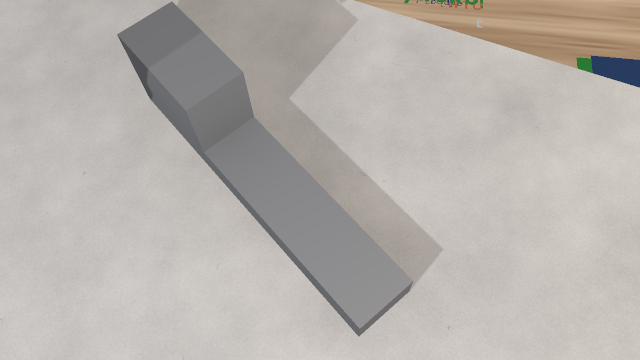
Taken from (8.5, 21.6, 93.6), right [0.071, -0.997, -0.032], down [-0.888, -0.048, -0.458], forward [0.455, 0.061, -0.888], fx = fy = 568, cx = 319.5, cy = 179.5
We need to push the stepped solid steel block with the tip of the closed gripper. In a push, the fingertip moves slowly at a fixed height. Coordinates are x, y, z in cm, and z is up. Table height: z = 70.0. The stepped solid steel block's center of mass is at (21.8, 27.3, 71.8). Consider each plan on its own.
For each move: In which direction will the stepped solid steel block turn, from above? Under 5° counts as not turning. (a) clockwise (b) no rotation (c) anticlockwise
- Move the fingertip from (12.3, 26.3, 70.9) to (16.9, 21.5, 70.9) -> c
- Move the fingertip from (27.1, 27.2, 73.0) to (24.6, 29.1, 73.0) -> c
